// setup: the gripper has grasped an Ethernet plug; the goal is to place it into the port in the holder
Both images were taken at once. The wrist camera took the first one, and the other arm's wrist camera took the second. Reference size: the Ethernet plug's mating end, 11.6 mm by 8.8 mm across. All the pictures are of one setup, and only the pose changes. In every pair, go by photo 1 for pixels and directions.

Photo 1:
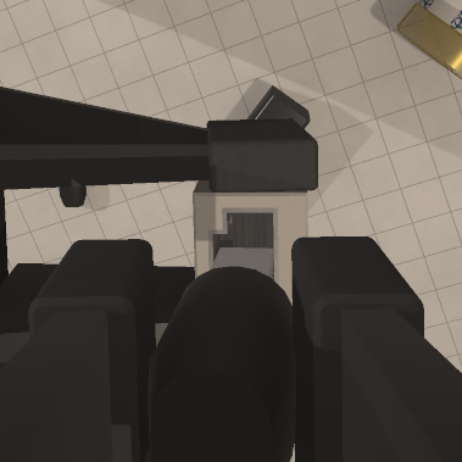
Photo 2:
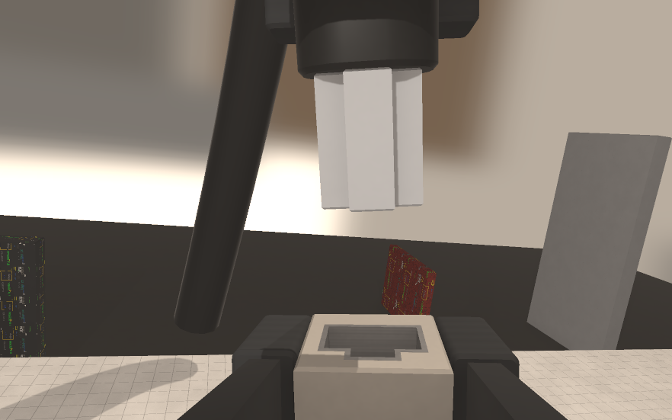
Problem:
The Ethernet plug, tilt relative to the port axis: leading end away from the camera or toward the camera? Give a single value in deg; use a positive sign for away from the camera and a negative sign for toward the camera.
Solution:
2
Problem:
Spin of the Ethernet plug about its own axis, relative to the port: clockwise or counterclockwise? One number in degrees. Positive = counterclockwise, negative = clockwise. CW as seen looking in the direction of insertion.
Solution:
0
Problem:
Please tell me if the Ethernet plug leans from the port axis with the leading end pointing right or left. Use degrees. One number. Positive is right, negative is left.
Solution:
3
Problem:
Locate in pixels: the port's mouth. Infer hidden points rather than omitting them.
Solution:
(250,251)

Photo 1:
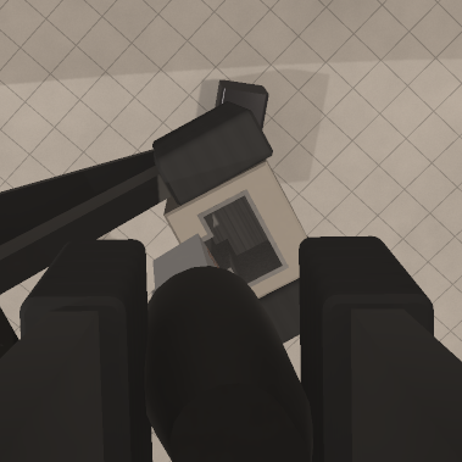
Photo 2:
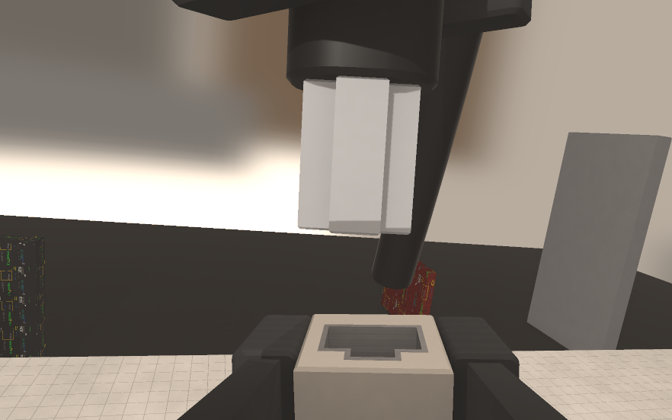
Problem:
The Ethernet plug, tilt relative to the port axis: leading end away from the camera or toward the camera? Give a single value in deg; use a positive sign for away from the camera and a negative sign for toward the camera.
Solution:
-2
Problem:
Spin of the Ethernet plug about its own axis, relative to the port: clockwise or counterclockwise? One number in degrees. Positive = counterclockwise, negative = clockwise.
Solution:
3
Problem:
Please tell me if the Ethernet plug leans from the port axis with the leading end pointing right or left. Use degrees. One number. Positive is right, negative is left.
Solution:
-5
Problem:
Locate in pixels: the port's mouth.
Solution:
(243,241)

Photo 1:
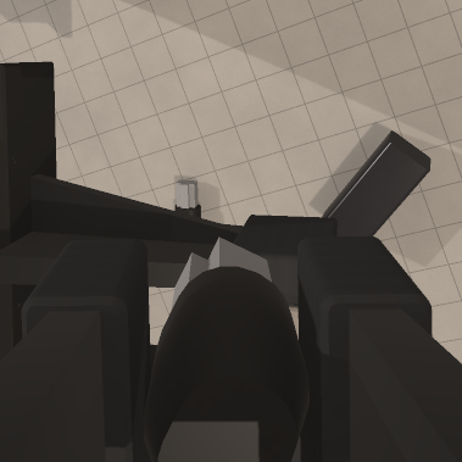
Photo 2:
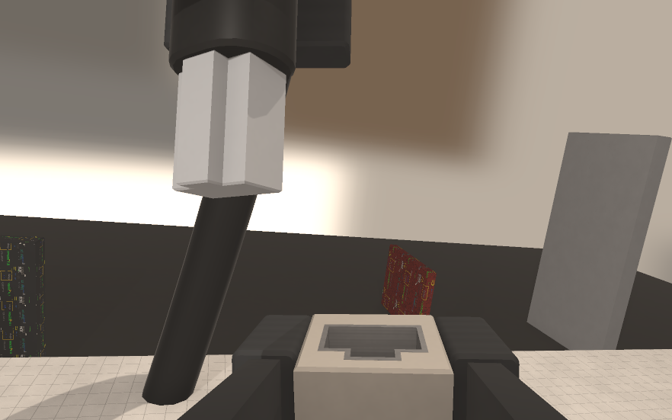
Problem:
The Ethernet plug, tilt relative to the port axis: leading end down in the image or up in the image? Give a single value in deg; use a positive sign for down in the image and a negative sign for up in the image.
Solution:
-1
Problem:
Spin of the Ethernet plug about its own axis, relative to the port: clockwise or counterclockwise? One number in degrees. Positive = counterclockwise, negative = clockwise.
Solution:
-26
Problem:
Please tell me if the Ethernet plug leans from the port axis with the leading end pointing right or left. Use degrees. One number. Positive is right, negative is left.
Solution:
-16
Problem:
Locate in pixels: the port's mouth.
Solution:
(265,362)

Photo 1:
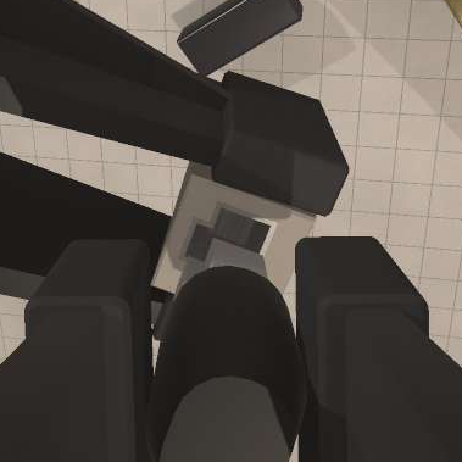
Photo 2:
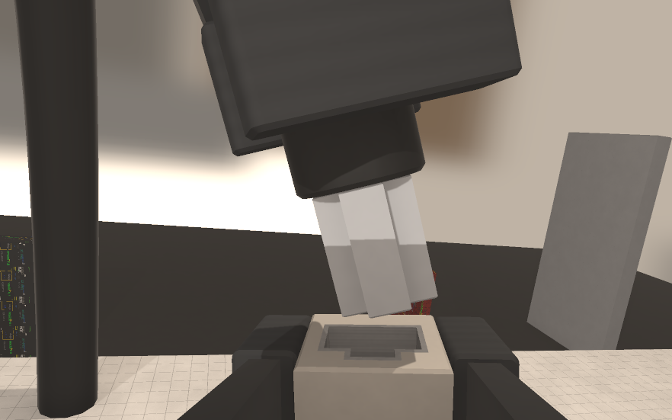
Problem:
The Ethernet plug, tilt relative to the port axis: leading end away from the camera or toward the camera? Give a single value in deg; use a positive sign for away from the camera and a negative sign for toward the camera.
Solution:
13
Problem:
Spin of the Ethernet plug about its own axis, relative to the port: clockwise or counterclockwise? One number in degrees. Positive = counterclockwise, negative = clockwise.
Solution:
0
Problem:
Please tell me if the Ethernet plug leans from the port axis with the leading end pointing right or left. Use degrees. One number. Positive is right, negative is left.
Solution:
-3
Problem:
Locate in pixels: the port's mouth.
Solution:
(230,254)

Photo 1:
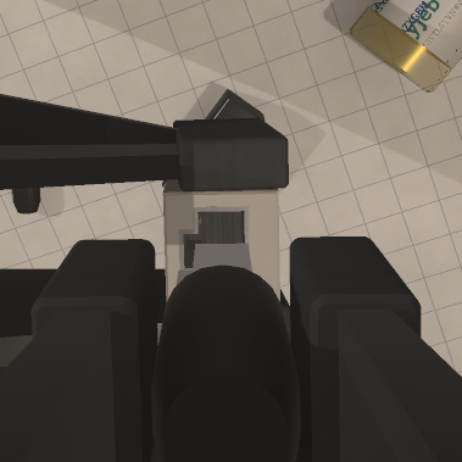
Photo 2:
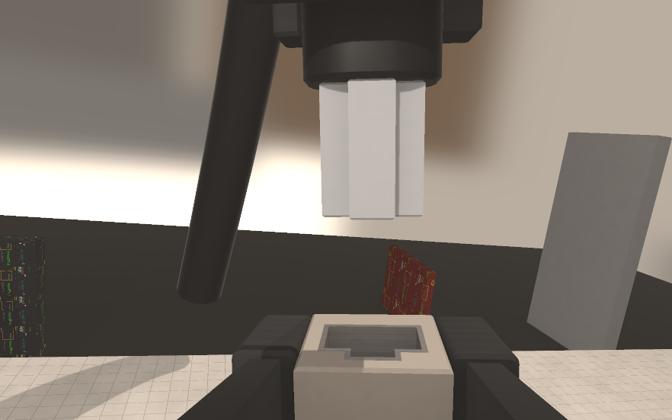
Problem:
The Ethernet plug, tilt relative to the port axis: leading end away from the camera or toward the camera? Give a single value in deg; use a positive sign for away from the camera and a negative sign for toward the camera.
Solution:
0
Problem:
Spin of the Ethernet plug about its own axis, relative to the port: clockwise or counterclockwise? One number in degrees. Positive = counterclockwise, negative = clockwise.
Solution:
0
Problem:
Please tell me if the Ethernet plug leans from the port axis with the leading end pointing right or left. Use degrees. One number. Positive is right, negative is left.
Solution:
0
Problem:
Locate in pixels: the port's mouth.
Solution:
(221,250)

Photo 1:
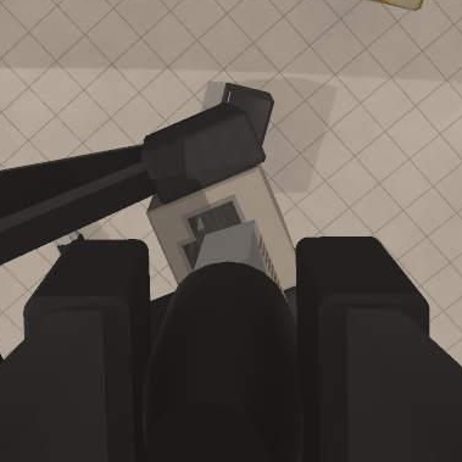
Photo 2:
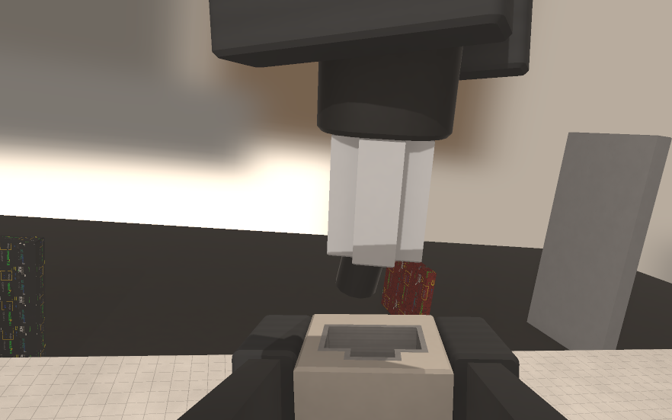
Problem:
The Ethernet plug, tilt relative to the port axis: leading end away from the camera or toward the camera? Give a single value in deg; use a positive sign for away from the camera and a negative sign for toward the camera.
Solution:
-7
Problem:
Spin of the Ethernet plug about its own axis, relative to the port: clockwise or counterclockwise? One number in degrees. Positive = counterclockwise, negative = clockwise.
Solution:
-2
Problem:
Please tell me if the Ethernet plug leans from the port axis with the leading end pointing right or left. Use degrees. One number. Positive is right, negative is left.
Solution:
7
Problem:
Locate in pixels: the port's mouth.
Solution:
(226,247)
